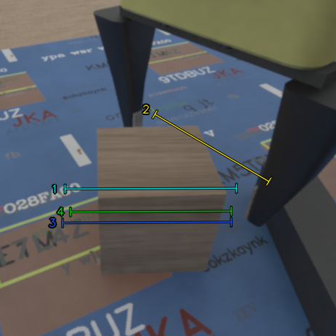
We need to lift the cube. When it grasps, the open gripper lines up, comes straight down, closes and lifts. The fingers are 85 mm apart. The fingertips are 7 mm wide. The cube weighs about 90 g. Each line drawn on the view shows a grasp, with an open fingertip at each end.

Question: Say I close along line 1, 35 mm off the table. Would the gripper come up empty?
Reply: No.
